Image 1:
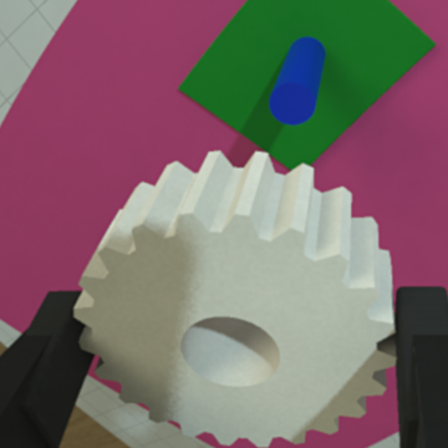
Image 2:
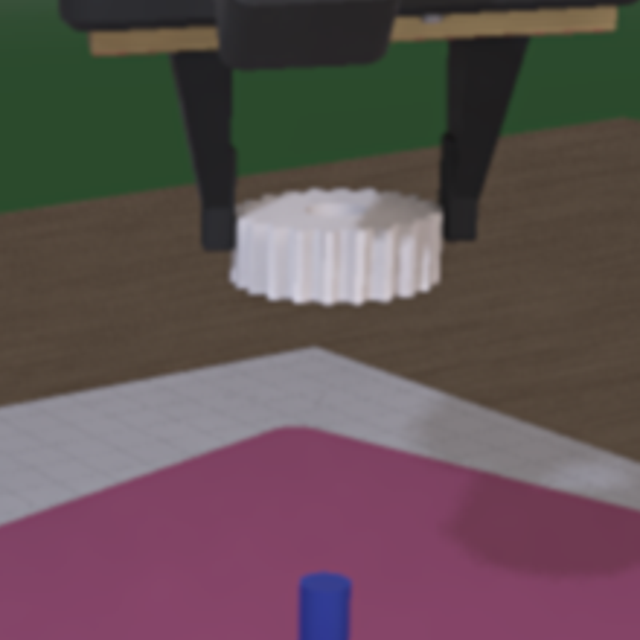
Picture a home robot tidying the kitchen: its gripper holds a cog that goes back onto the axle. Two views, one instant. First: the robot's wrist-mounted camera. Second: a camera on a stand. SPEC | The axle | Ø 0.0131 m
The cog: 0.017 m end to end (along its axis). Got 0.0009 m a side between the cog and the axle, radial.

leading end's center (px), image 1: (246, 281)
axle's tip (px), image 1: (292, 104)
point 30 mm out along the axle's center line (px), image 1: (279, 150)
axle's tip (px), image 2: (325, 581)
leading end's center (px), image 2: (334, 278)
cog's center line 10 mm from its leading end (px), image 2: (335, 237)
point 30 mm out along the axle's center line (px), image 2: (328, 469)
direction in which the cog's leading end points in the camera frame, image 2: [0.06, 0.93, 0.36]
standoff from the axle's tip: 79 mm
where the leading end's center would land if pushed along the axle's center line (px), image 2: (325, 581)
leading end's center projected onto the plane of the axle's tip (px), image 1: (292, 104)
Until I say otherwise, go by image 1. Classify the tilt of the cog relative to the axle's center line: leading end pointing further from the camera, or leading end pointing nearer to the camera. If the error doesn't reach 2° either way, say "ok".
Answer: ok
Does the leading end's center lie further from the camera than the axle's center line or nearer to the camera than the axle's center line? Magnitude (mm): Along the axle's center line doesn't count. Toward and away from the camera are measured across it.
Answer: 0 mm
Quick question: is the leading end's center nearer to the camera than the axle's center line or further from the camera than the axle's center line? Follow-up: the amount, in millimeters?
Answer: 0 mm
